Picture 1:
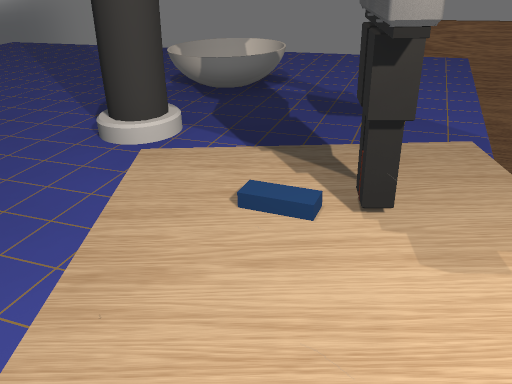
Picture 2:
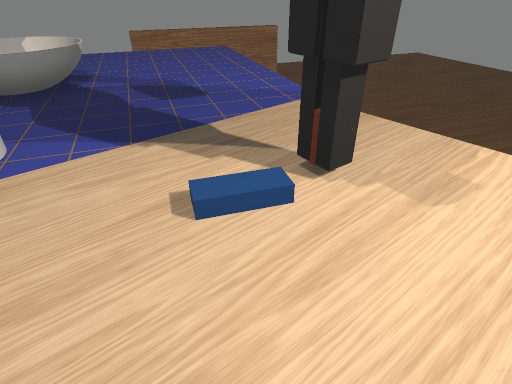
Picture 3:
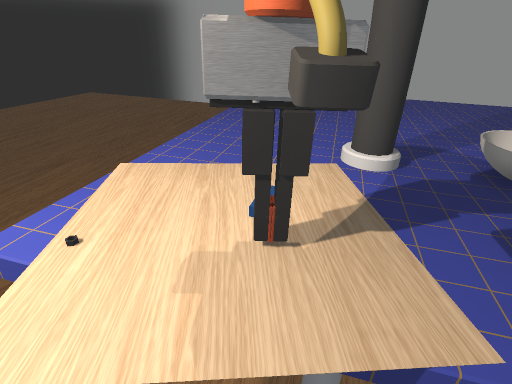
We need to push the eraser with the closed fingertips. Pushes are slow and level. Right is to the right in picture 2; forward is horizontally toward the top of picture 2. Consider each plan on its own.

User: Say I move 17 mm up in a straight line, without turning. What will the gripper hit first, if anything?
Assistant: Nothing

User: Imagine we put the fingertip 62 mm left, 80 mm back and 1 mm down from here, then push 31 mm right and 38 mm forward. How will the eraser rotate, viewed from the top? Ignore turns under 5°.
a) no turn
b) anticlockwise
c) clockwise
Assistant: b

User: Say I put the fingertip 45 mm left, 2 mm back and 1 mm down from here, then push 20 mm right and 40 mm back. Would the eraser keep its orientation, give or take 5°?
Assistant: No.

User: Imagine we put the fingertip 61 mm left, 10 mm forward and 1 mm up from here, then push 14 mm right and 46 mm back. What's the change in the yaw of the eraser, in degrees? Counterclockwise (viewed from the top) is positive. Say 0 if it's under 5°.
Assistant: -40

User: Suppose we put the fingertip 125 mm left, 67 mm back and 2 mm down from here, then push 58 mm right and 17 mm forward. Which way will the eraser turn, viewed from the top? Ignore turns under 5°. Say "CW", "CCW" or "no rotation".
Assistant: CCW

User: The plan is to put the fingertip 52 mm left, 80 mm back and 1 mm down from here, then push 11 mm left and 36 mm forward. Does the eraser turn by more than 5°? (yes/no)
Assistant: yes

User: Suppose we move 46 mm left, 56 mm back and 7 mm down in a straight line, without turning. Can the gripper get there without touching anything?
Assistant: No

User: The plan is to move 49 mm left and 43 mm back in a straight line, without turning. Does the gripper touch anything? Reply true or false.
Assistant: true
